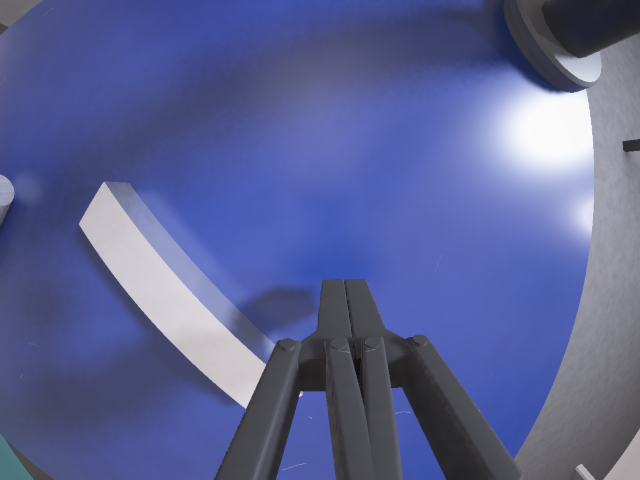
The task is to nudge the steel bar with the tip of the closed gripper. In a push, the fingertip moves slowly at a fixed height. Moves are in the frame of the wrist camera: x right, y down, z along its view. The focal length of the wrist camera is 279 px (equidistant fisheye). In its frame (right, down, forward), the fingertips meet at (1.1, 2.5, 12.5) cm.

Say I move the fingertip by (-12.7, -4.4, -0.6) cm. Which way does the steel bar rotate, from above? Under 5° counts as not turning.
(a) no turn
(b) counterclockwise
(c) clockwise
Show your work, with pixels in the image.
The push goes from (343, 294) to (105, 203).
In the image, it goes mostly left.
The center of mass is at (183, 303). Projected to the push's height, it's at (178, 307).
The push's line passes above the center of mass.
Pushing left, above the center of mass, turns it counterclockwise.
Answer: b
